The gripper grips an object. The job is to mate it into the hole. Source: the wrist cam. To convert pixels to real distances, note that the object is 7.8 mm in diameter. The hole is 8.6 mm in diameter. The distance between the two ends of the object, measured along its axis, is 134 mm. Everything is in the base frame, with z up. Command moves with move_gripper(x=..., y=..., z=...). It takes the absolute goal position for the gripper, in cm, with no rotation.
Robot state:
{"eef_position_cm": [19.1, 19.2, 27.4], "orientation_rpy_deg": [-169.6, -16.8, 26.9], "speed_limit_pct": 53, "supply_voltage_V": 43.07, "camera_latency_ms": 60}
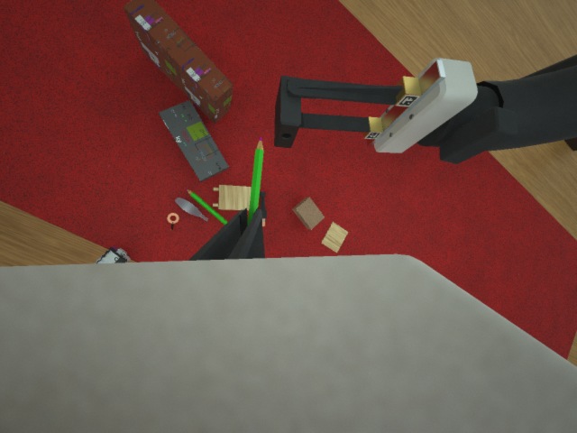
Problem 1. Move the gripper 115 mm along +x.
move_gripper(x=30.6, y=19.2, z=27.4)

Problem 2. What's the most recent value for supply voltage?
43.07 V
